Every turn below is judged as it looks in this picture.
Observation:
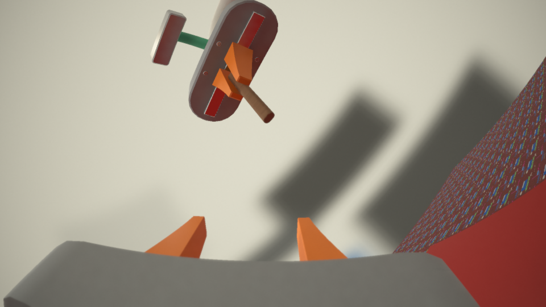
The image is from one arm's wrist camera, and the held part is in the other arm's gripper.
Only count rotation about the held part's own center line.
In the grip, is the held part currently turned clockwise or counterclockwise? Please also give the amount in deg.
Clockwise, 18.5 degrees

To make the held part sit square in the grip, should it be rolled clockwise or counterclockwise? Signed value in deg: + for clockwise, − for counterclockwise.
-18.5
